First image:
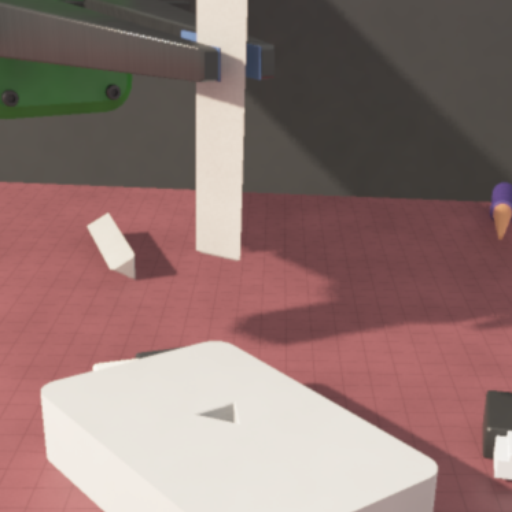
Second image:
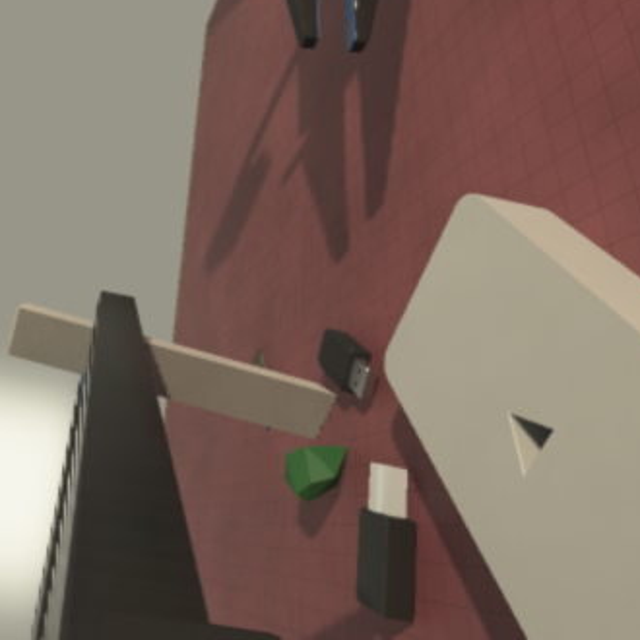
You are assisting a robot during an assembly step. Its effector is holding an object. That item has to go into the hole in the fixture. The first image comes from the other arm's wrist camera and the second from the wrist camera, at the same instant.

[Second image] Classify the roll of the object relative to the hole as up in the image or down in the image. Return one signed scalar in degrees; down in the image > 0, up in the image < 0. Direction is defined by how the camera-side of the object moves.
-0.1
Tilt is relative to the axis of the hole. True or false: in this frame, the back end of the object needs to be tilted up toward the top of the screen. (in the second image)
False
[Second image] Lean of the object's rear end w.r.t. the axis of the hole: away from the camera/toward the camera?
Away
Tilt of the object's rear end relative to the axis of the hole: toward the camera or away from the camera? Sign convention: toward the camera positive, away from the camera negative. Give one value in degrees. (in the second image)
-2.6
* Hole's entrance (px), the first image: [222, 413]
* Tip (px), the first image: [223, 253]
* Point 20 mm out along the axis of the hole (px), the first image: [222, 349]
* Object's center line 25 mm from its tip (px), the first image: [225, 161]
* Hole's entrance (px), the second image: [527, 438]
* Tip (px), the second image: [325, 406]
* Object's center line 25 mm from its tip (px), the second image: [215, 376]
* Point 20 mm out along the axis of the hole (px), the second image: [444, 423]
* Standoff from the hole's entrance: 48 mm
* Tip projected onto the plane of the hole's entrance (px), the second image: [527, 444]
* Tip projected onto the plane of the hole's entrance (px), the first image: [224, 411]
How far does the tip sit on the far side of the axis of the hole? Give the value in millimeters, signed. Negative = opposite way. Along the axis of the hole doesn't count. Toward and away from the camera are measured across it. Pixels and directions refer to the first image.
1
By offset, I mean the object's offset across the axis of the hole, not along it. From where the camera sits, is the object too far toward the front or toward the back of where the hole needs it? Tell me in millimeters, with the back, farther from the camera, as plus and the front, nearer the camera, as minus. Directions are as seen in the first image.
+1 mm
